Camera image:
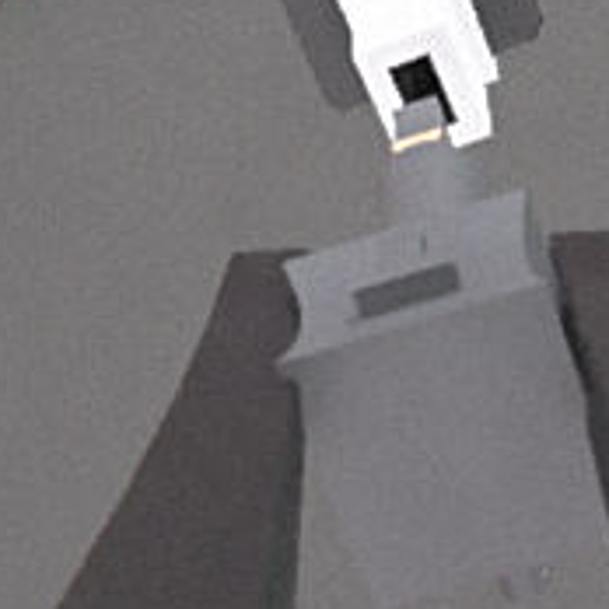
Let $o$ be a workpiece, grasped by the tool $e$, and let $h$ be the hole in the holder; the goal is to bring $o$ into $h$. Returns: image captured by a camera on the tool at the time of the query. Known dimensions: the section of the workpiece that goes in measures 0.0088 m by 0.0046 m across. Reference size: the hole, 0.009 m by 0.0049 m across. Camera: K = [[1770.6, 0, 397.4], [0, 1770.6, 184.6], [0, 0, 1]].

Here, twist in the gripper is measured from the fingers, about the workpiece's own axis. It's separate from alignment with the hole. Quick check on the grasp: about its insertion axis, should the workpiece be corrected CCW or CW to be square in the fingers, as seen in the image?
CW
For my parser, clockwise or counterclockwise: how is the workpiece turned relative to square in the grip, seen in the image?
counterclockwise
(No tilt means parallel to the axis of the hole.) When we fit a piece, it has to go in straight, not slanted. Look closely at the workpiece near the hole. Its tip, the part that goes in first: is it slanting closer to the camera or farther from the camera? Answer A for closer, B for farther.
B
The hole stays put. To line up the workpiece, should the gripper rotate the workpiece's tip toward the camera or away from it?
Rotate the tip 6° toward the camera.
